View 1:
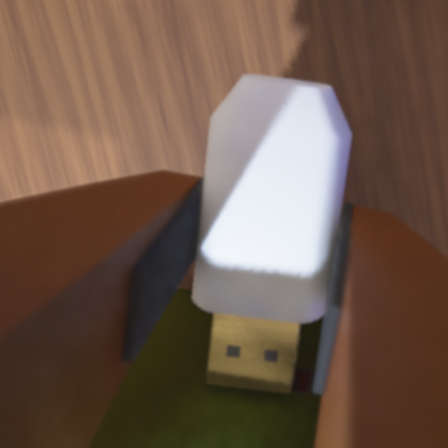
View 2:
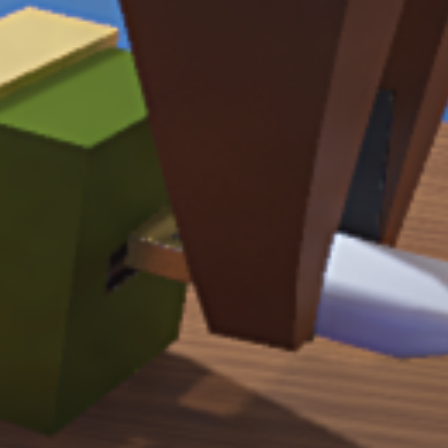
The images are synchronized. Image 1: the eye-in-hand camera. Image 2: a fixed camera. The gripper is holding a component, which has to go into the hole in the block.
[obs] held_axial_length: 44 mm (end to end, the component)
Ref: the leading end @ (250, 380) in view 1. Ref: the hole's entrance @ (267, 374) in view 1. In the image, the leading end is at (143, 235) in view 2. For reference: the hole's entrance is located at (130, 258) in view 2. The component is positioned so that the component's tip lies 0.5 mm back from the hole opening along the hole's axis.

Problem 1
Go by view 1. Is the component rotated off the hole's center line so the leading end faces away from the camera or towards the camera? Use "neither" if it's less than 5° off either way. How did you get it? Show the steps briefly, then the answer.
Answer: If it were straight, the component would be seen about 55° from end-on
It's seen about 55° from end-on
Its rear end leans 55 - 55 = 0°
Final answer: neither
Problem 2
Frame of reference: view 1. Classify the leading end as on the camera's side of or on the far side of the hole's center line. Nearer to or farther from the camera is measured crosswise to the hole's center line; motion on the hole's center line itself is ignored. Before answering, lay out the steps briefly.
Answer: View 1: leading end at (250, 380), hole at (267, 374)
View 2: leading end at (143, 235), hole at (130, 258)
Let g be the gap along the axis, d the offset away from view 1's camera, and s the offset to the right in view 1
s ≈ -2.3 mm
In view 1 it looks -1.1 mm out along the axis: 0.83 g + 0.56 d + 0.01 s = -1.1
In view 2 it looks -3.5 mm across the axis (down is positive): 0.87 d + 0.5 s = -3.5
Solving: g = 0.5 mm, d = -2.7 mm
Final answer: camera's side
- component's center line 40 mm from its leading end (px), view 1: (284, 111)
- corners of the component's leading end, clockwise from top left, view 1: (213, 366), (293, 375), (290, 395), (205, 385)
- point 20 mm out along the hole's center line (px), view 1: (291, 250)
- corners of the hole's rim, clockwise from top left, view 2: (111, 254), (154, 226), (149, 262), (106, 291)
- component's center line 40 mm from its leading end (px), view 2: (439, 314)
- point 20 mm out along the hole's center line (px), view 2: (269, 300)
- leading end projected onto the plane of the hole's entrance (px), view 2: (140, 234)
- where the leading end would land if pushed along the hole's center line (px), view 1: (250, 383)
